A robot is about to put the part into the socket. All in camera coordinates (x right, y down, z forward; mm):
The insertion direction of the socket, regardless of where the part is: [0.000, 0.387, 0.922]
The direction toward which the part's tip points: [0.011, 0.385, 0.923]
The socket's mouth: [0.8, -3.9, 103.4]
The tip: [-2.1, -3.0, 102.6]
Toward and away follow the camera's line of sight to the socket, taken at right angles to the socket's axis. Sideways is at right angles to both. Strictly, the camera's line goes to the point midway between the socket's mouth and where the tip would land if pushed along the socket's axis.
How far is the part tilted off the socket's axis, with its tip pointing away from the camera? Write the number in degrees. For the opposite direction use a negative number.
0

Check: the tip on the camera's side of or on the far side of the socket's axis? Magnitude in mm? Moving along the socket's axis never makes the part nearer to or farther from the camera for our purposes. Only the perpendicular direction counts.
Camera's side, 1.0 mm

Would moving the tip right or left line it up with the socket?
Right

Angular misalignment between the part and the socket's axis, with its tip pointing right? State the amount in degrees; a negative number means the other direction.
1
